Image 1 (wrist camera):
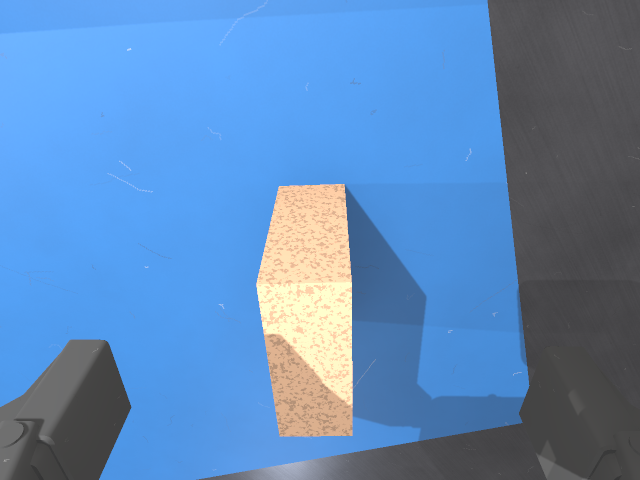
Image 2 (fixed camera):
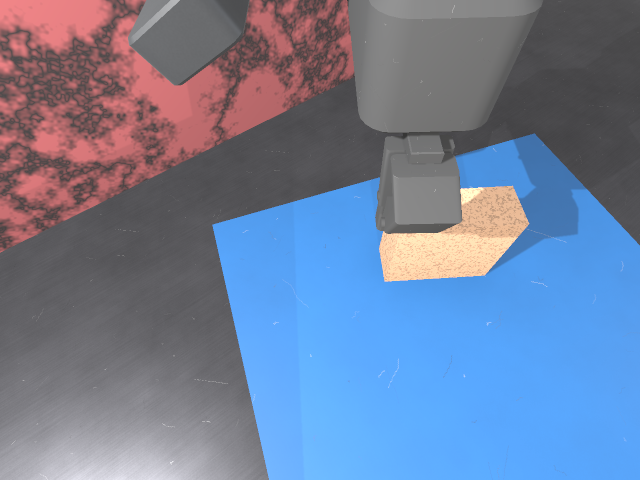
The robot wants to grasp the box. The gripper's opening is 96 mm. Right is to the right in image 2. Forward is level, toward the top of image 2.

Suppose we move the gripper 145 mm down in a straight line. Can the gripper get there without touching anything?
No
